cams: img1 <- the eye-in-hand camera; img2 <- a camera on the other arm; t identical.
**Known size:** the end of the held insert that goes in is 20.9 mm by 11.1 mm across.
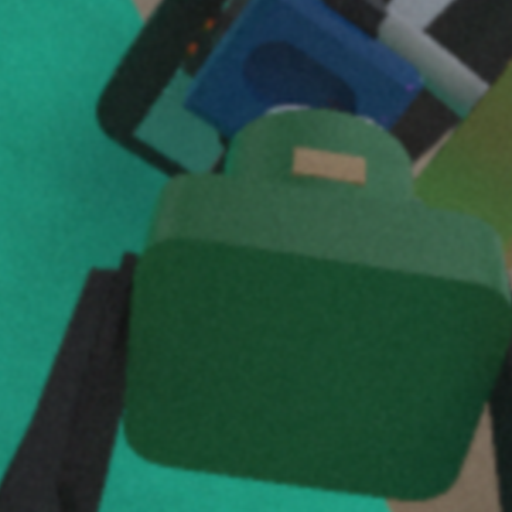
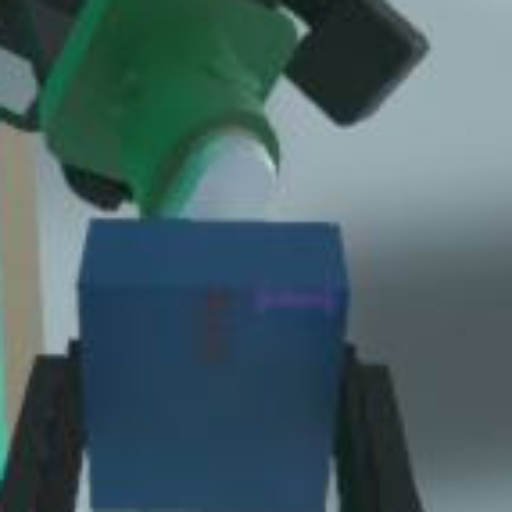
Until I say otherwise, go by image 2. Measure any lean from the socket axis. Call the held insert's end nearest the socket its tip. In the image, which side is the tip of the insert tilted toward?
Right
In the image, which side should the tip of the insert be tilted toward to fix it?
Left
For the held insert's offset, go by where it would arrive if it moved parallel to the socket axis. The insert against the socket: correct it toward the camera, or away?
away
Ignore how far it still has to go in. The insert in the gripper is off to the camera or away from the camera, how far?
To the camera, 3 mm.
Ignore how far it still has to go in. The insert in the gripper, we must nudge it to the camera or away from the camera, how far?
Away from the camera, 3 mm.
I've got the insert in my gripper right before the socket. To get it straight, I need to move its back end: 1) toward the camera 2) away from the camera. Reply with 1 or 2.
2
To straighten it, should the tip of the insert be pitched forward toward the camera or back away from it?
The tip should be pitched forward toward the camera.
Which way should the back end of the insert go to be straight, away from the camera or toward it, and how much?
Away from the camera, 4 degrees.
